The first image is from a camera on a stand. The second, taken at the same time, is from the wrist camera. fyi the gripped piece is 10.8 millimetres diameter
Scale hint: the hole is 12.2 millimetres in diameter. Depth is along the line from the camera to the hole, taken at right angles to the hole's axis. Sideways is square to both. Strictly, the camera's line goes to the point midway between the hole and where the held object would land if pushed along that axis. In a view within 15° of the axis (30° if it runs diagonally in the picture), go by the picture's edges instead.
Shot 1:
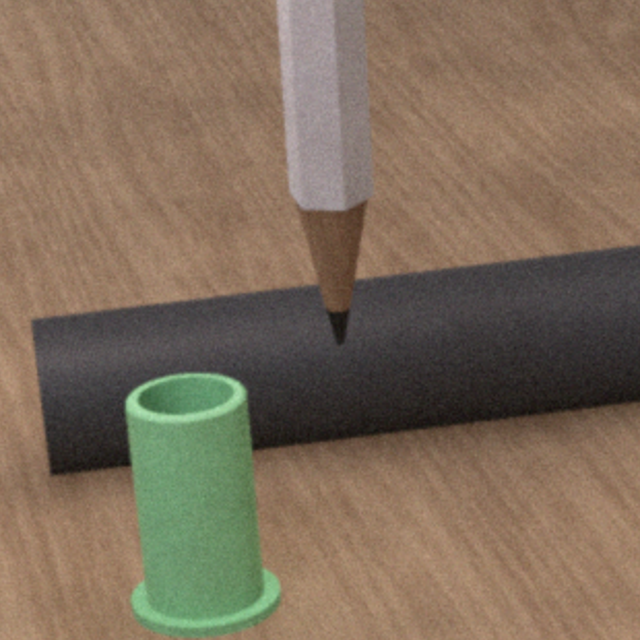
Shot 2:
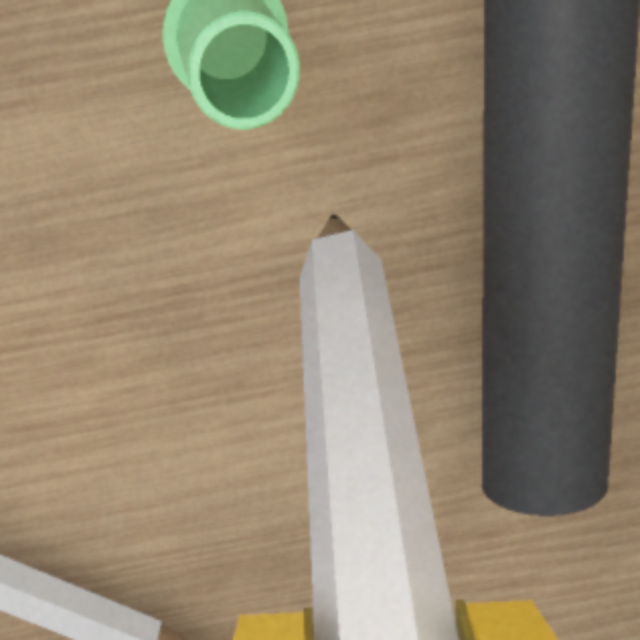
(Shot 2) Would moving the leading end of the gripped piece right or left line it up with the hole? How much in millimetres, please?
Left, 1.5 mm
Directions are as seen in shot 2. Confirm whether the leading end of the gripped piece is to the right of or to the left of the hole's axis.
Right
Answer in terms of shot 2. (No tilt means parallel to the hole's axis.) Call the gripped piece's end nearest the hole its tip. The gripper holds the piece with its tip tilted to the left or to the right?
The tip is tilted to the right.
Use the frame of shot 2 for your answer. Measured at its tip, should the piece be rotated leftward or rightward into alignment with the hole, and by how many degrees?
Leftward, 7°
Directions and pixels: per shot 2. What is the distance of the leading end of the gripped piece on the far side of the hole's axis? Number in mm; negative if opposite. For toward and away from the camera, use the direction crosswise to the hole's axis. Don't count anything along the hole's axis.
23.7
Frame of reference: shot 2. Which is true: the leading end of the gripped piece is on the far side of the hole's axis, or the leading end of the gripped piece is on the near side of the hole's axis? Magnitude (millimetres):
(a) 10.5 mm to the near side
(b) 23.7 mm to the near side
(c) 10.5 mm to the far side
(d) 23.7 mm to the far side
d
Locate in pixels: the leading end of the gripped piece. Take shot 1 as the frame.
(340, 342)
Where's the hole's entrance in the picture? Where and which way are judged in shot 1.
(185, 395)
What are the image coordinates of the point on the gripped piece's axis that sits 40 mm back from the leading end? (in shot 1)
(323, 54)
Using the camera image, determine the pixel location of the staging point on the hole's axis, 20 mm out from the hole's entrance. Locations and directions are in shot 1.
(170, 244)
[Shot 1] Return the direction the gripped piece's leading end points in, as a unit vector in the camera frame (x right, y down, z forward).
[0.07, 0.87, 0.48]
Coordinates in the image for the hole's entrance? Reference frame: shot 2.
(244, 72)
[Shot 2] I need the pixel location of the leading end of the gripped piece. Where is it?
(333, 217)
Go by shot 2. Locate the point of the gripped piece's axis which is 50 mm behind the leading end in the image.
(351, 360)
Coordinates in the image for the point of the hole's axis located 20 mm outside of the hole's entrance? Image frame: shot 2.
(261, 105)
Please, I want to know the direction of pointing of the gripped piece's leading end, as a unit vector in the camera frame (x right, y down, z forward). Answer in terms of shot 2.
[0.01, -0.53, 0.85]
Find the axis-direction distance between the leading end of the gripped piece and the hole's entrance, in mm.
0.2 mm
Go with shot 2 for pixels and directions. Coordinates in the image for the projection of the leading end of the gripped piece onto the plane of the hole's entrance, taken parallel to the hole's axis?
(333, 217)
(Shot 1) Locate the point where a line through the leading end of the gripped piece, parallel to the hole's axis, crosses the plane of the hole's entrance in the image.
(340, 343)
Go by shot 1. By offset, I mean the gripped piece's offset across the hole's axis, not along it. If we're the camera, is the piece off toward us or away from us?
away from us
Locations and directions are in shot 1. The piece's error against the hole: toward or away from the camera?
Away
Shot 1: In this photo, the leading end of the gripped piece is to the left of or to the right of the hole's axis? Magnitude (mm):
Right, 20.1 mm
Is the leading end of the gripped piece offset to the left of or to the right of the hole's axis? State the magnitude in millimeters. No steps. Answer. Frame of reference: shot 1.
Right, 20.1 mm
